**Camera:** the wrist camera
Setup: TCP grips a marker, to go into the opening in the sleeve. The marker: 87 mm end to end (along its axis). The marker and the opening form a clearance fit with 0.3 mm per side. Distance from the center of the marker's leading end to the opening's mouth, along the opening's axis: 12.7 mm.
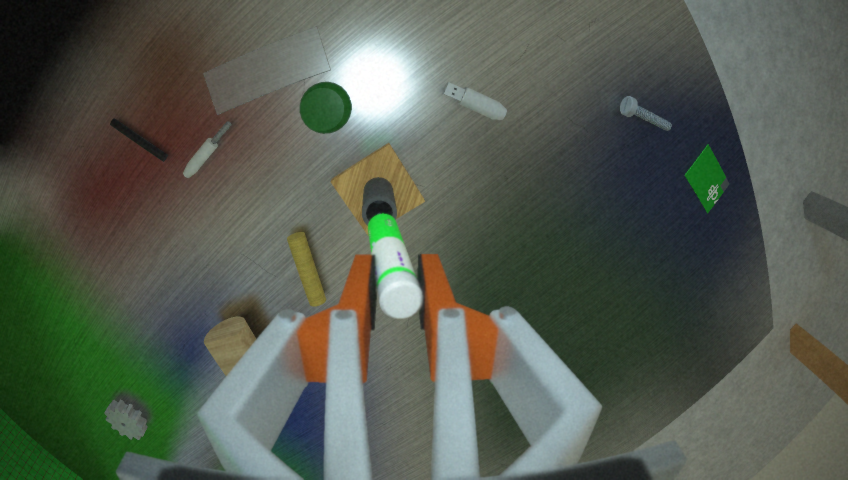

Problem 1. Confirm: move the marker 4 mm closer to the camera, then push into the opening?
No. That move goes the wrong way. Swing the marker's rear end 4° left, pivoting on its leading end. Move the marker 4 mm farther from the camera. Then push it straight in.
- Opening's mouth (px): (379, 213)
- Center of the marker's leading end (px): (379, 213)
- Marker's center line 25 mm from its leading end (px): (383, 231)
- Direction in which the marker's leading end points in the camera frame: [-0.18, -0.37, 0.91]
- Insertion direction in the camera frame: [-0.12, -0.38, 0.92]
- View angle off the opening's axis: 19°
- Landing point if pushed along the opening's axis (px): (378, 206)
